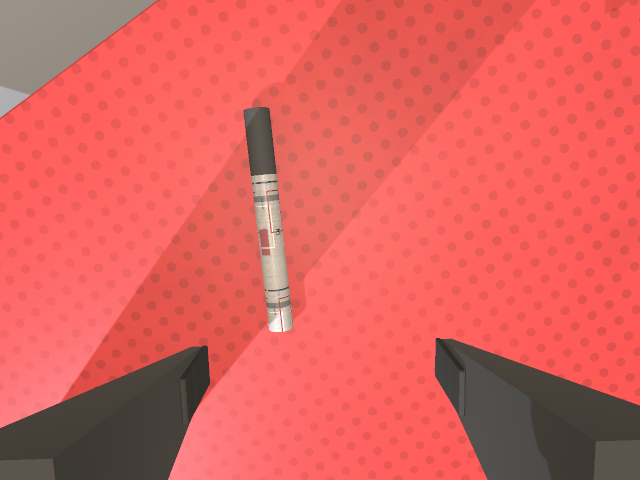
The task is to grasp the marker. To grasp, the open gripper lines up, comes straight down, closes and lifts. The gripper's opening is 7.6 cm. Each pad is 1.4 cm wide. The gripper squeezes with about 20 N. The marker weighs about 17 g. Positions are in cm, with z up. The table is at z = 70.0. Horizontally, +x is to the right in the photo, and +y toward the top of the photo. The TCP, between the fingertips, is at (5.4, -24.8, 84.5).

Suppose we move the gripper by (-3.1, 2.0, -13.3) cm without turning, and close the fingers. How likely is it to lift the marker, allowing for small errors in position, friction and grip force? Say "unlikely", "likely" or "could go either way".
could go either way
